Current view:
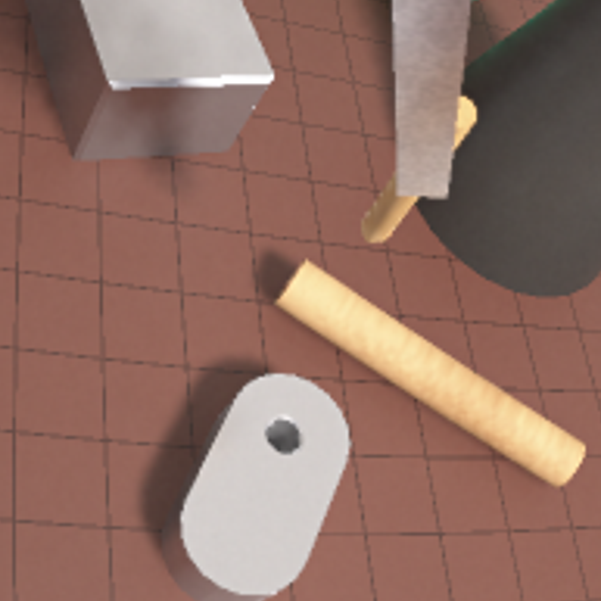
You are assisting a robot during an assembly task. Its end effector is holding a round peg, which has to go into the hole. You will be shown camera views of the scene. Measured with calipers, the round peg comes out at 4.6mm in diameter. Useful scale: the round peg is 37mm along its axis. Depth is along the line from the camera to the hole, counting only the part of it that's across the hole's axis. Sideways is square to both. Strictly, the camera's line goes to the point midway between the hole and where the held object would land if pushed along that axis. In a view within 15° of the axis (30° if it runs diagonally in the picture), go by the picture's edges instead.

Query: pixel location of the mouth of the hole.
[285, 434]
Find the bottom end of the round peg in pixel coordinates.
[370, 235]
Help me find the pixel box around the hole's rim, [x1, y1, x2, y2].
[267, 418, 302, 451]
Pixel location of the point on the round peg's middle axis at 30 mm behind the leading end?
[439, 139]
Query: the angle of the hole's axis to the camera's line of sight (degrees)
33.4°
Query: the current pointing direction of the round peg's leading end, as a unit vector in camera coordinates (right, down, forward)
[-0.19, 0.54, 0.82]
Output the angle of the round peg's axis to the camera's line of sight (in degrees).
29.8°
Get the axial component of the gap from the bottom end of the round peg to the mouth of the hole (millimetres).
31.5 mm
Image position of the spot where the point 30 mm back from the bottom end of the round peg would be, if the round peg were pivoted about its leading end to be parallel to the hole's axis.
[472, 113]
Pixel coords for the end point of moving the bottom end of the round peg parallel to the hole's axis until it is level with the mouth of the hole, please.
[286, 331]
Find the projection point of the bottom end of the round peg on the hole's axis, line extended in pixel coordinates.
[375, 348]
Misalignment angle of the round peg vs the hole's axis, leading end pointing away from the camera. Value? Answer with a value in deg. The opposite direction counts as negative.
14.3
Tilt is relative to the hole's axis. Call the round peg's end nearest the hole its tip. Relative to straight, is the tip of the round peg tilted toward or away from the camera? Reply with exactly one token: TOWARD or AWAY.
AWAY
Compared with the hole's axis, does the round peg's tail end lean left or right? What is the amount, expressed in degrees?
left, 1.4°
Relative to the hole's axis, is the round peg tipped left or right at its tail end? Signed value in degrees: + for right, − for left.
-1.4
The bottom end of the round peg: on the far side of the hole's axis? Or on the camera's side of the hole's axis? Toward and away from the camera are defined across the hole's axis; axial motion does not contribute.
far side
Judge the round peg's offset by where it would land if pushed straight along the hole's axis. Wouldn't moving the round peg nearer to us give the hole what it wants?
Yes
